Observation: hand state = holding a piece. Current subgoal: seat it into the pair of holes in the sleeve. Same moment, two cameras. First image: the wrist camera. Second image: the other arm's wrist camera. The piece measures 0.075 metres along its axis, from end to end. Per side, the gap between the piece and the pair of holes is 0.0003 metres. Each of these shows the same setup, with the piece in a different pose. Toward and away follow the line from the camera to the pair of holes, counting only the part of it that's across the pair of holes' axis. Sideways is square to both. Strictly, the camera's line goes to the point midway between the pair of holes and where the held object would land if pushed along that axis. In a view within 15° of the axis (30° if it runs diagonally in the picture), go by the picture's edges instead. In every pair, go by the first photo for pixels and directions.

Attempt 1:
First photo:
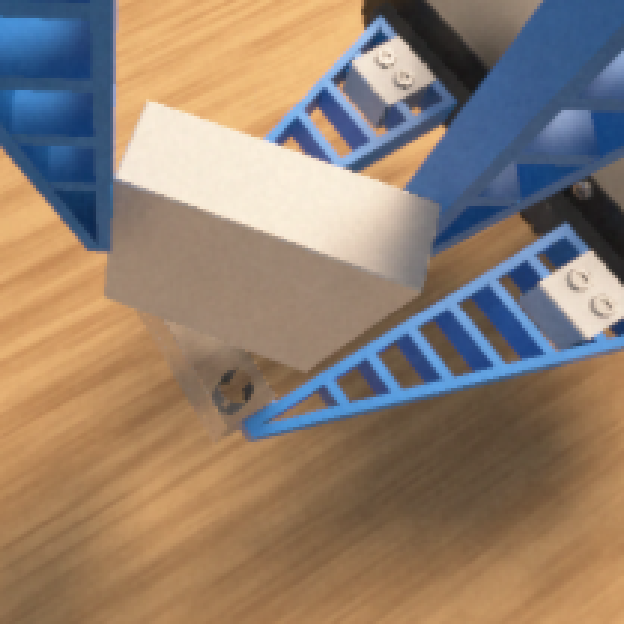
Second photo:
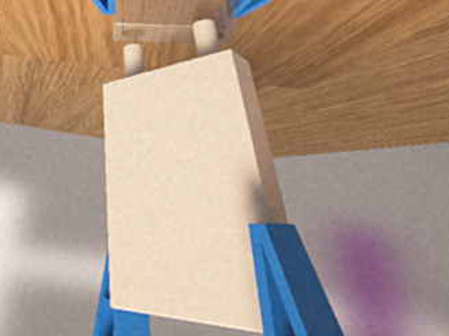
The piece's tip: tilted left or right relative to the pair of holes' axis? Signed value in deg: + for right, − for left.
-3
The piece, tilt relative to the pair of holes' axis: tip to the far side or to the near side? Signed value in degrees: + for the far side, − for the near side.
3
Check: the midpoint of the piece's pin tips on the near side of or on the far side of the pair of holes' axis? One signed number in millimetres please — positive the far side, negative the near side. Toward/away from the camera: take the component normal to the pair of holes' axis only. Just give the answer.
3.0
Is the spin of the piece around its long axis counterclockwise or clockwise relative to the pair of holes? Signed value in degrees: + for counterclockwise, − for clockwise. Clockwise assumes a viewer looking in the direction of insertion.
41

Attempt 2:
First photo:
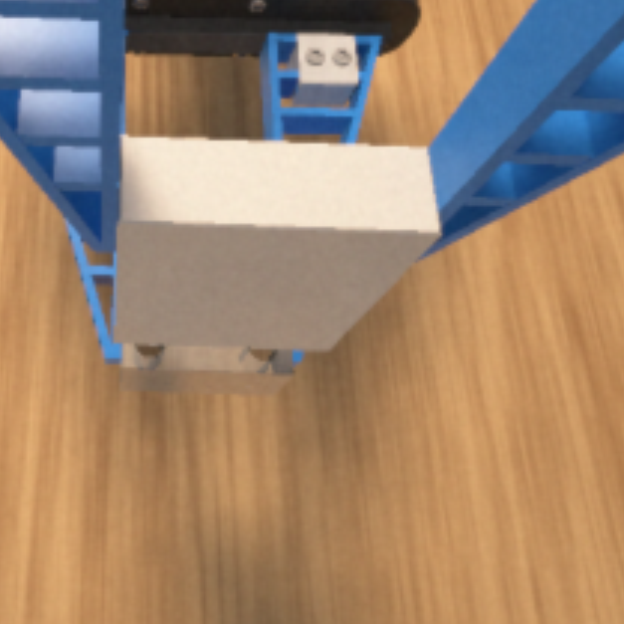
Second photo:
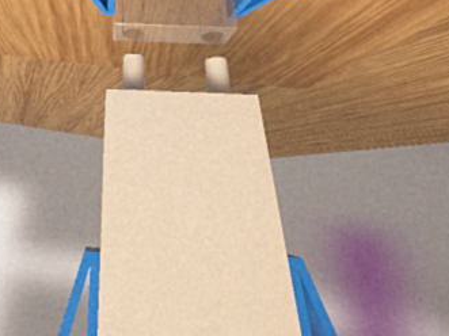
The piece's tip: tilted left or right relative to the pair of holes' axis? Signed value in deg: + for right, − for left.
0
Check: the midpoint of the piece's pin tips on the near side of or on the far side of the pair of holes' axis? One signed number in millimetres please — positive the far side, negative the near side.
-0.1
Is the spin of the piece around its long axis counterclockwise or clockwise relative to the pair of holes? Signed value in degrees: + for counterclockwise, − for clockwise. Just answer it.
0

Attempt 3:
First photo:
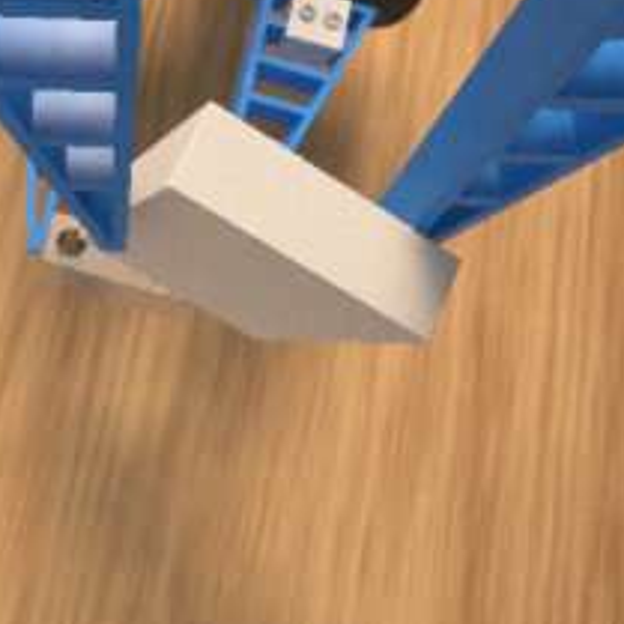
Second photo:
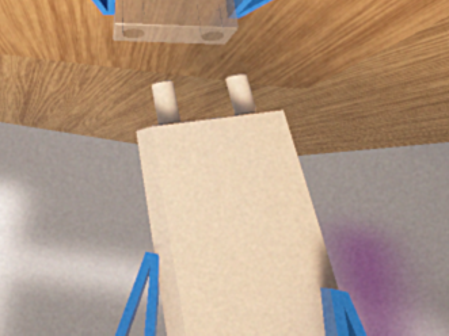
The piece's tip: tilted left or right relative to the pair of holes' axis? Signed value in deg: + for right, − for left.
-7
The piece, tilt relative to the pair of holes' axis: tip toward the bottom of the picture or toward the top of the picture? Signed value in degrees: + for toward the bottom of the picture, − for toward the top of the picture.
-9
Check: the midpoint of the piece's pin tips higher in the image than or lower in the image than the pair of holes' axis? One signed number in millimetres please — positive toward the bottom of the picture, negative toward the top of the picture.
5.5
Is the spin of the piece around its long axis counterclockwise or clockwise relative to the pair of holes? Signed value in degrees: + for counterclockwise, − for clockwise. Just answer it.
-11

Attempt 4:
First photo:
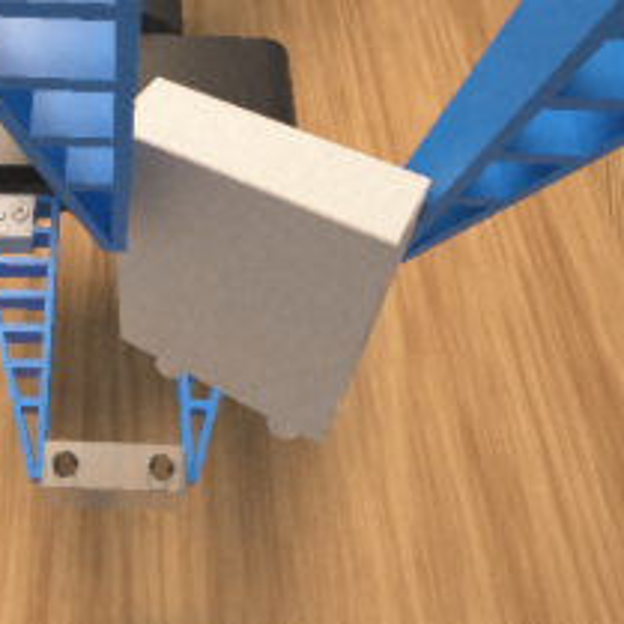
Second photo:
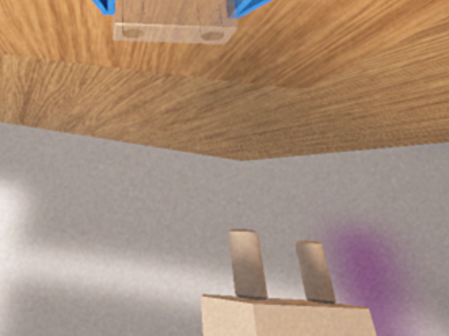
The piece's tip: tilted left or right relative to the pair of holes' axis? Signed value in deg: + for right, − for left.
5
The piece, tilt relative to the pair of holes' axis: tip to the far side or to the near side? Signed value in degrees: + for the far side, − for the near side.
-7
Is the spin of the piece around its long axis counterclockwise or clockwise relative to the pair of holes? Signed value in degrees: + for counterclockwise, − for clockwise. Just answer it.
-31

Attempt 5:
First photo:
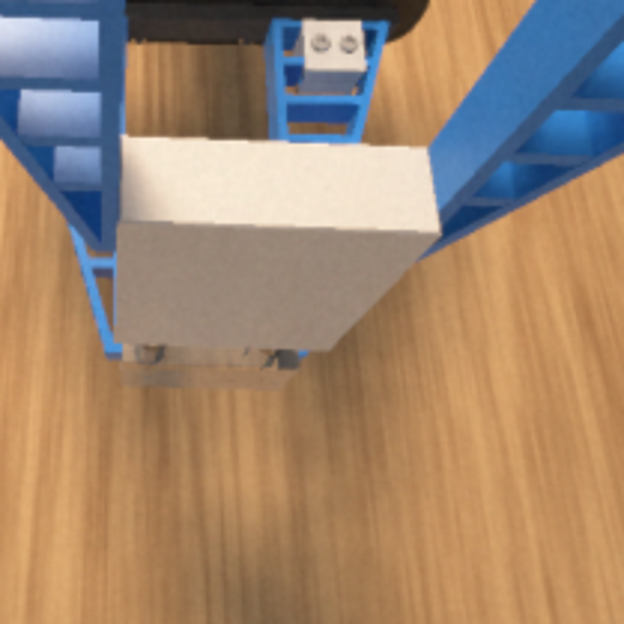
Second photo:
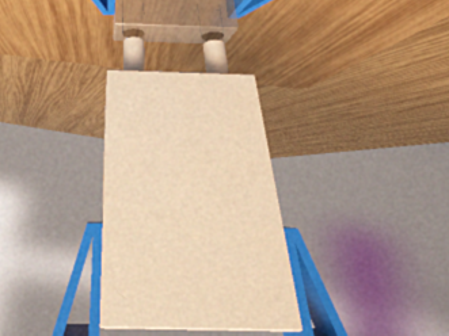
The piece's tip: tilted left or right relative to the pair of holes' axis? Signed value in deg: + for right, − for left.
0
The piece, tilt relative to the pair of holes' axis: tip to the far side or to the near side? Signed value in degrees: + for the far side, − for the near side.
0
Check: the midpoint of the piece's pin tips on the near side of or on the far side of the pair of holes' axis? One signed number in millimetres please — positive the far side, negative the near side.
0.0
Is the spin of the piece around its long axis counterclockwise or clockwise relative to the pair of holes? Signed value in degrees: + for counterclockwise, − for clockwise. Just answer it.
0
